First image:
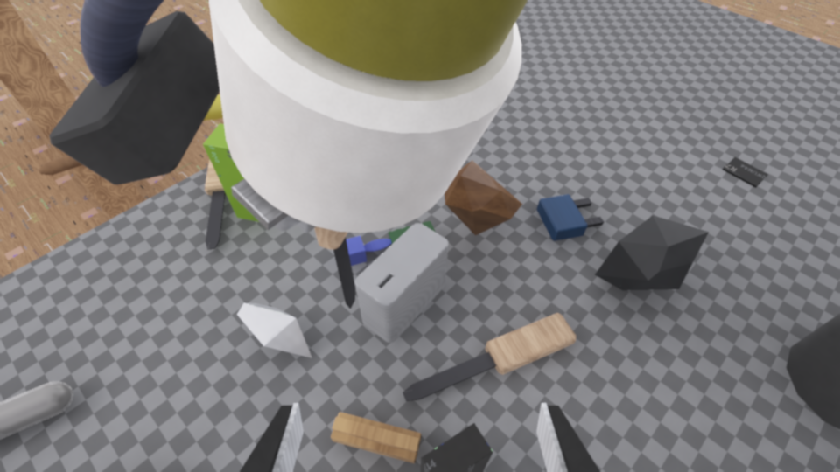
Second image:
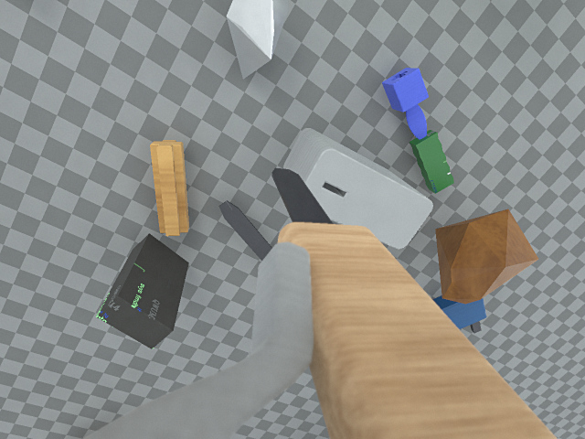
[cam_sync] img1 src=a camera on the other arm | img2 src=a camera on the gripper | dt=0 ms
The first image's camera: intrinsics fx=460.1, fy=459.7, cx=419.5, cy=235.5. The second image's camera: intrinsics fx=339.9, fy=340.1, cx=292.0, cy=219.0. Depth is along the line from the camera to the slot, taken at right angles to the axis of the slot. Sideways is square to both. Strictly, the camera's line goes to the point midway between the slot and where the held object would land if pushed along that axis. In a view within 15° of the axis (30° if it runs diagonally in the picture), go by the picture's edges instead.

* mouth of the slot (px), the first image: (385,280)
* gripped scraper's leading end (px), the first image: (352,304)
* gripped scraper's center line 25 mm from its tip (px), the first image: (347,280)
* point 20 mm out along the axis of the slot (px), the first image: (384,262)
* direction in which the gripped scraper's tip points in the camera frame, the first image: [0.00, 0.65, 0.76]
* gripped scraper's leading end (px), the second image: (282,169)
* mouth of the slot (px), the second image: (334,190)
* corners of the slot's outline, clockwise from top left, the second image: (325,182), (346,192), (343,197), (322,187)
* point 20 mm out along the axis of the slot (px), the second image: (347,206)
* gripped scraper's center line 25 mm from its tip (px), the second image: (293,189)
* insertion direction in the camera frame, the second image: [-0.15, -0.42, 0.90]
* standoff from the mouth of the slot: 9.1 mm
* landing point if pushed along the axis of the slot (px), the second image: (279,163)
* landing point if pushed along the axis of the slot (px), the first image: (353,311)
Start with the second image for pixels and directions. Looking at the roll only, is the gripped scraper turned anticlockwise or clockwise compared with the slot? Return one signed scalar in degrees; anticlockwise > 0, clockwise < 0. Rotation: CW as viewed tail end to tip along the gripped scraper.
19.7
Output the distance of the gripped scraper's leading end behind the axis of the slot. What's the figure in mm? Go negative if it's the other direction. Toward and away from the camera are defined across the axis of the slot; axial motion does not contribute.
-25.1
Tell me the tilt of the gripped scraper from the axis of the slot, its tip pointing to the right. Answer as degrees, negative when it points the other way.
-2.1
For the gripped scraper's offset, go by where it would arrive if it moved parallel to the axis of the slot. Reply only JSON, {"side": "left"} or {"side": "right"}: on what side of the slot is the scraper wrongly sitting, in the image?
{"side": "left"}
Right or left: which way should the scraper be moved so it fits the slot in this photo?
right
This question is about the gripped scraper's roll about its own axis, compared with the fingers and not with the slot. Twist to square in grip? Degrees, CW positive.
+19.7°
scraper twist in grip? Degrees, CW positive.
-19.7°
